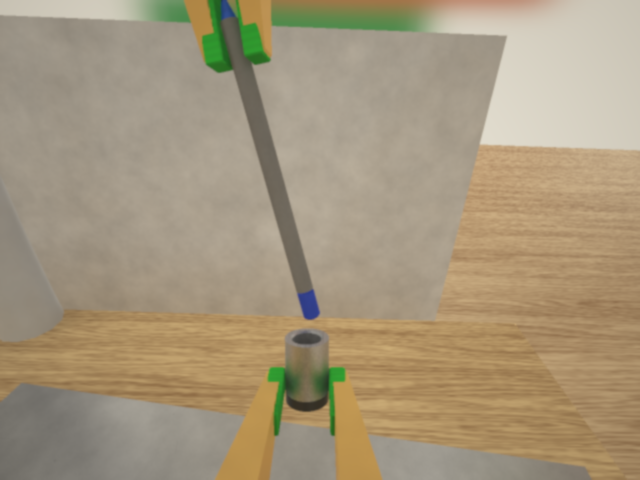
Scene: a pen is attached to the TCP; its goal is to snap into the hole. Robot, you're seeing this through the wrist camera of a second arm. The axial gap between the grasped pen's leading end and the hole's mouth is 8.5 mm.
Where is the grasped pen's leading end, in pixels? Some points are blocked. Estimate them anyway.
(312, 317)
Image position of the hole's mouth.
(306, 337)
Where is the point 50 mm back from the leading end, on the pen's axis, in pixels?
(280, 203)
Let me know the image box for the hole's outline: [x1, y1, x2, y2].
[292, 331, 321, 343]
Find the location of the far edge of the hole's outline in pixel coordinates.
(307, 331)
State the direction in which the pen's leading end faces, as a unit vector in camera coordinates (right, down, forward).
[0.25, 0.95, 0.19]
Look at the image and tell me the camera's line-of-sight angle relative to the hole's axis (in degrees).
66°
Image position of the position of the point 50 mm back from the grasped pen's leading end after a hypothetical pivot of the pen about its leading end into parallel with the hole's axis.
(312, 199)
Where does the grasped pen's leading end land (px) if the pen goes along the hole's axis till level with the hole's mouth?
(312, 335)
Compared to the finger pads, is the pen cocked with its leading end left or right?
right
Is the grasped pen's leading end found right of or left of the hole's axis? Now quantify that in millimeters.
right, 2.4 mm
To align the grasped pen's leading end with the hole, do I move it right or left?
left
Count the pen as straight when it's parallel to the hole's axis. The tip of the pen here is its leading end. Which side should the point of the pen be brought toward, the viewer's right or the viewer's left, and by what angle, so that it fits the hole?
The viewer's left, 14°
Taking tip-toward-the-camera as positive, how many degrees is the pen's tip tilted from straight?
-3 degrees
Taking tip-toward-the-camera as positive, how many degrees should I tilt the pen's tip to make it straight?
3 degrees
